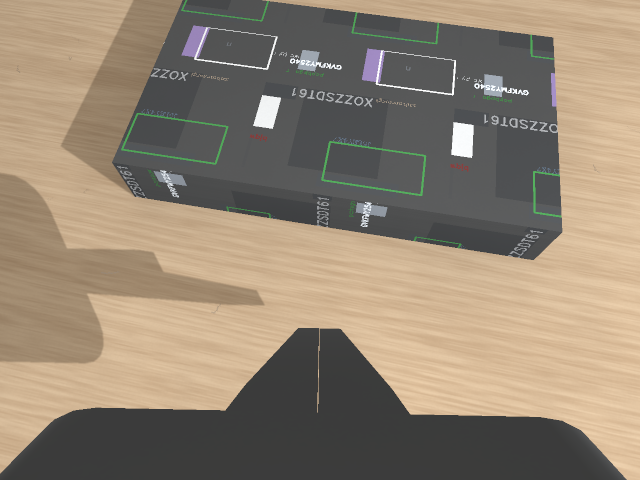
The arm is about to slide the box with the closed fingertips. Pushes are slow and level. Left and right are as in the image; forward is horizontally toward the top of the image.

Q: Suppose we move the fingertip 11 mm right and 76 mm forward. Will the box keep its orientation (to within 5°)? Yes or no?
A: Yes

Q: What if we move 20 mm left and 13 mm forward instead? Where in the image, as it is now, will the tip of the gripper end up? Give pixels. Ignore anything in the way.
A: (264, 297)
